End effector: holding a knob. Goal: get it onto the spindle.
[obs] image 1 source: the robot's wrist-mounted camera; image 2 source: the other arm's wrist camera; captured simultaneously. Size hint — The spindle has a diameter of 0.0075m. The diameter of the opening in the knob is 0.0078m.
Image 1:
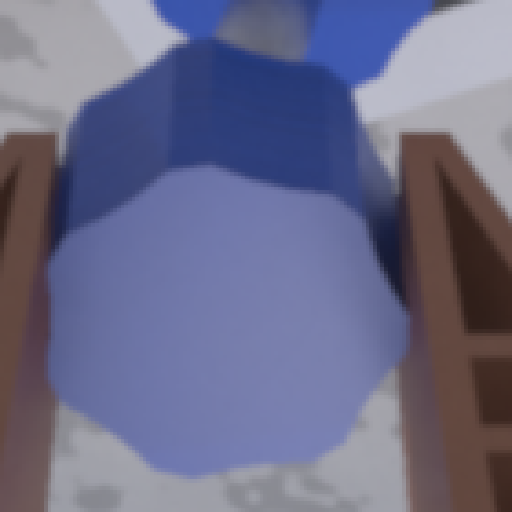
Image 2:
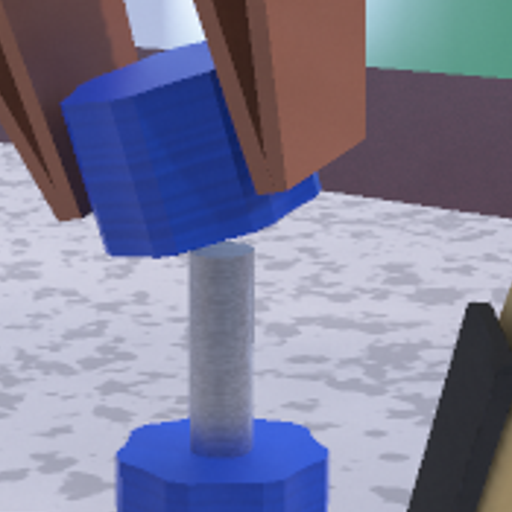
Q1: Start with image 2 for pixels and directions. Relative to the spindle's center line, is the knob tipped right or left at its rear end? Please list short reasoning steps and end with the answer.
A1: Leading end at (212, 220)
10 mm back along its center line: (188, 137)
If it were straight, that would be at (212, 133)
The difference has a component of 23.7 px left
At about 8.99 px/mm, that's 23.7 / 8.99 = 2.6 mm
Its rear end leans asin(2.6 / 10) = 15° that way, so its leading end points right
Answer: left
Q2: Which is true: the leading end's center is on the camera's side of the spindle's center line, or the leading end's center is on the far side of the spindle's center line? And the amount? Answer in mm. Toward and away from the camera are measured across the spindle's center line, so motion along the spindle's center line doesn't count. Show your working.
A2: Image 2: leading end at (212, 220), spindle at (221, 249)
Image 1: leading end at (224, 185), spindle at (219, 157)
Let g be the gap along the axis, d the offset away from image 2's camera, and s the offset to the right in image 2
s ≈ -1.1 mm
In image 2 it looks 3.4 mm out along the axis: 0.97 g + 0.24 d = 3.4
In image 1 it looks 1.0 mm across the axis (right is positive): 0.76 d - 0.65 s = 1.0
Solving: g = 3.4 mm, d = 0.4 mm
Answer: far side, 0.4 mm
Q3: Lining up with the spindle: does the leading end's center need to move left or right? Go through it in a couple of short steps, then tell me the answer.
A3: Leading end at (212, 220), spindle at (221, 249)
Gap along the axis ≈ 3.4 mm
Pushed straight on, it lands at (212, 248)
Its miss has a component of 9.5 px left
Scale that way ≈ 8.83 px/mm
Offset = 9.5 / 8.83 = 1.1 mm
Answer: right
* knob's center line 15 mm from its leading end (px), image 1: (222, 299)
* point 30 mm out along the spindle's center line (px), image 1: (117, 444)
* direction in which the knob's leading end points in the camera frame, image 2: [0.32, 0.90, 0.30]
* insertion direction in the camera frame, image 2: [0.07, 0.93, 0.35]
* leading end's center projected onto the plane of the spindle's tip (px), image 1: (234, 156)
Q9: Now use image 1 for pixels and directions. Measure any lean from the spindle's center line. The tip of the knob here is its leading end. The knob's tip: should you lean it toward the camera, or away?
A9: toward
